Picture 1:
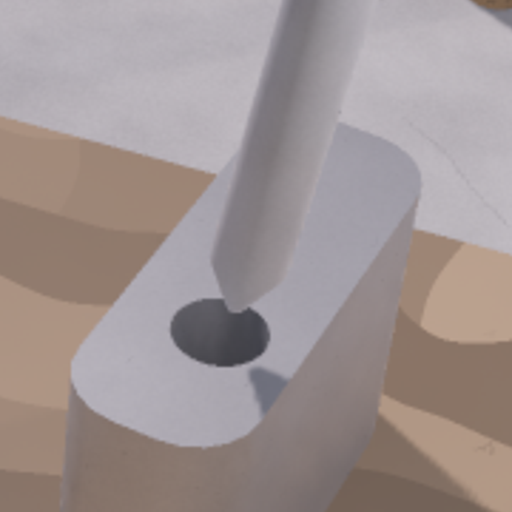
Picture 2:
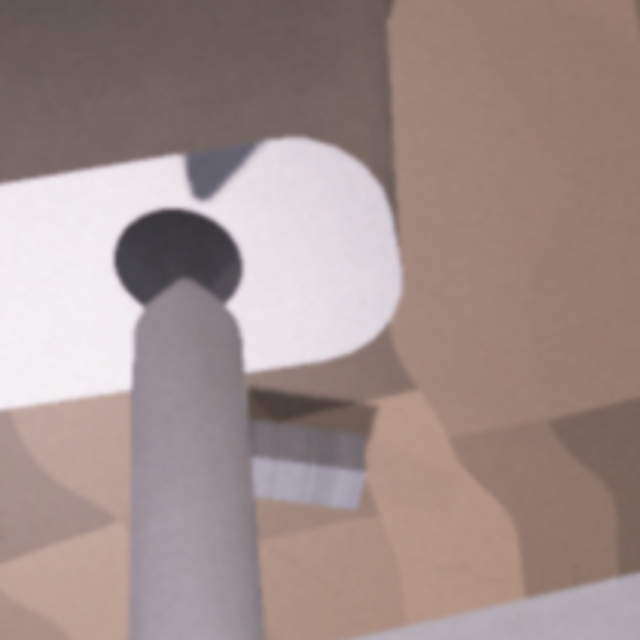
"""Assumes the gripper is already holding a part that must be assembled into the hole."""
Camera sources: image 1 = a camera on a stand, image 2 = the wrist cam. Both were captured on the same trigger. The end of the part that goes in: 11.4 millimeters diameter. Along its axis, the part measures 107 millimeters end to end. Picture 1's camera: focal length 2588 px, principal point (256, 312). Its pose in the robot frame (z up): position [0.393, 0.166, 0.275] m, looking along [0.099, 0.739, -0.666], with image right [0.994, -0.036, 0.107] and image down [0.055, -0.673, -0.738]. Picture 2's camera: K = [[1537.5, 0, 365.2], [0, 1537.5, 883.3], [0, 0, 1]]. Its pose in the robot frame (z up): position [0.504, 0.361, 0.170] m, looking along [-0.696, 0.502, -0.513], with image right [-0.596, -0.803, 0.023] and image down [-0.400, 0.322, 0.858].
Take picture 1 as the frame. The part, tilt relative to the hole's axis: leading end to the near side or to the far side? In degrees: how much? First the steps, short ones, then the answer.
Leading end at (235, 305)
50 mm back along its center line: (310, 60)
If it were straight, that would be at (274, 19)
The difference has a component of 31.5 px to the near side
At about 4.57 px/mm, that's 31.5 / 4.57 = 6.9 mm
Its rear end leans asin(6.9 / 50) = 8° that way, so its leading end points to the far side
Answer: 8° to the far side

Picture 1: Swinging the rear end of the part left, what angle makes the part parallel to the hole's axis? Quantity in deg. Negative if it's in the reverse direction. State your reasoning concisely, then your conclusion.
Leading end at (235, 305)
50 mm back along its center line: (310, 60)
If it were straight, that would be at (274, 19)
The difference has a component of 40.7 px right
At about 7.79 px/mm, that's 40.7 / 7.79 = 5.2 mm
Its rear end leans asin(5.2 / 50) = 6° that way, so its leading end points left
Answer: +6

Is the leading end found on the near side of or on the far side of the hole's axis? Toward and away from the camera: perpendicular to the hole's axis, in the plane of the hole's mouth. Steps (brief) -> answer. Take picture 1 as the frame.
Picture 1: leading end at (235, 305), hole at (220, 332)
Picture 2: leading end at (186, 290), hole at (178, 265)
Let g be the gap along the axis, d the offset away from picture 1's camera, and s the offset to the right in picture 1
s ≈ 1.7 mm
In picture 1 it looks 4.1 mm out along the axis: 0.74 g + 0.67 d = 4.1
In picture 2 it looks 1.0 mm across the axis (right is positive): -0.78 d - 0.62 s = 1.0
Solving: g = 7.9 mm, d = -2.6 mm
Answer: near side
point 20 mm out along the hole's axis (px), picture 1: (234, 227)
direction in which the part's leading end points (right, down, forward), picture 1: [-0.20, 0.62, 0.76]
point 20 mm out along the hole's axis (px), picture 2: (171, 389)
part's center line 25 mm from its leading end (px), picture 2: (190, 423)
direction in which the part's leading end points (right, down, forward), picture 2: [-0.09, -0.76, 0.64]
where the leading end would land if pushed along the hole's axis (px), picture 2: (188, 243)
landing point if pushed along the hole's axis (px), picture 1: (229, 345)

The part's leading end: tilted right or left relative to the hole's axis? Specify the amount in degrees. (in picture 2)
2° left
